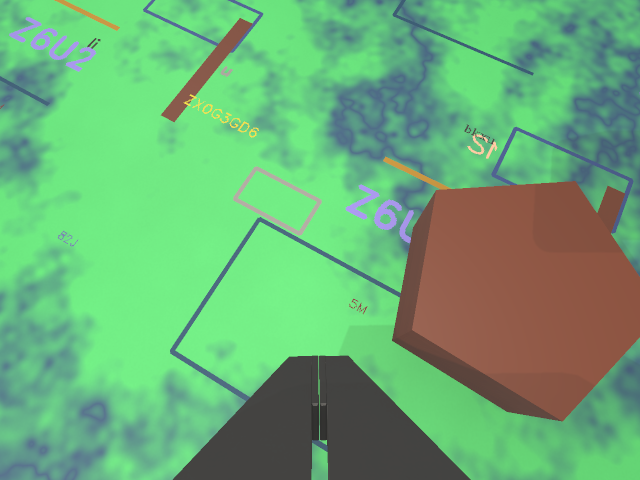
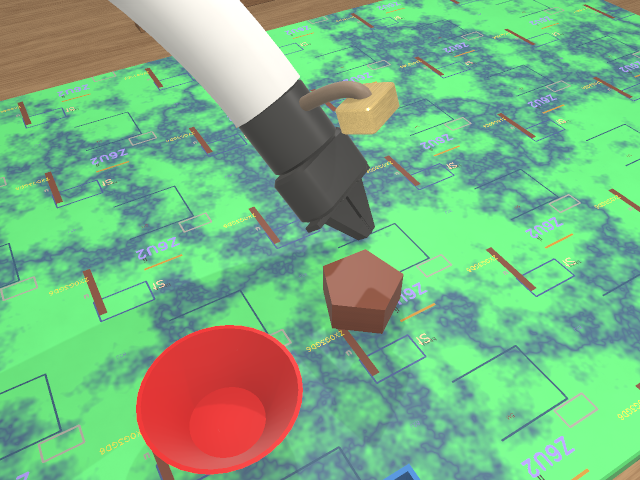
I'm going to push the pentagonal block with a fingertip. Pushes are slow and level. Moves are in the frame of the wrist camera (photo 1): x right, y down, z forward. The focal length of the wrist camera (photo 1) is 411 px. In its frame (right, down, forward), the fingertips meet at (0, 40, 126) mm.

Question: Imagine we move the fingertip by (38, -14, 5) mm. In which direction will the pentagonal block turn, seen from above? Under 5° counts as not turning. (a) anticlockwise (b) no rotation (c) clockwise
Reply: b

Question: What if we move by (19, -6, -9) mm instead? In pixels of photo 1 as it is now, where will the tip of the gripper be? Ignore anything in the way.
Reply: (386, 361)

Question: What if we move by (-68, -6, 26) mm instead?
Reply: (133, 333)
